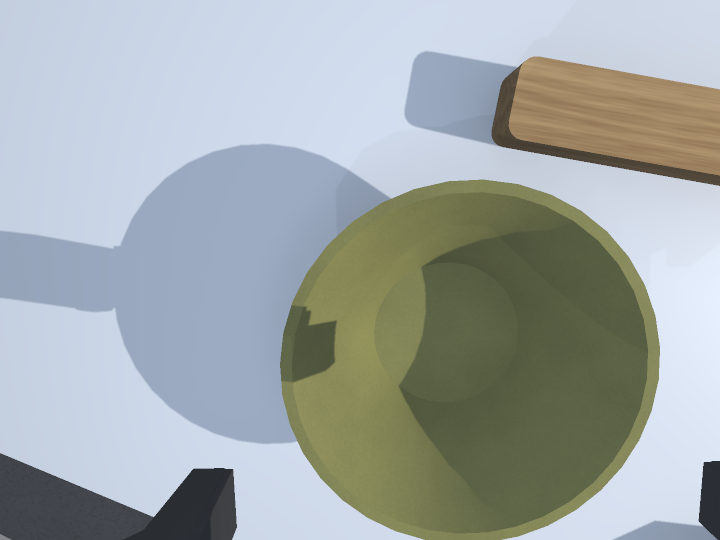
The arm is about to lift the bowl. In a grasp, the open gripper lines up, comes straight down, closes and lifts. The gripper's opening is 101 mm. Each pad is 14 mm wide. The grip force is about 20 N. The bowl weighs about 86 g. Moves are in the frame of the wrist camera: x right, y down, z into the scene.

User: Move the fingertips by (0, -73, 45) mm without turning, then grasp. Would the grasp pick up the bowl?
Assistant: No
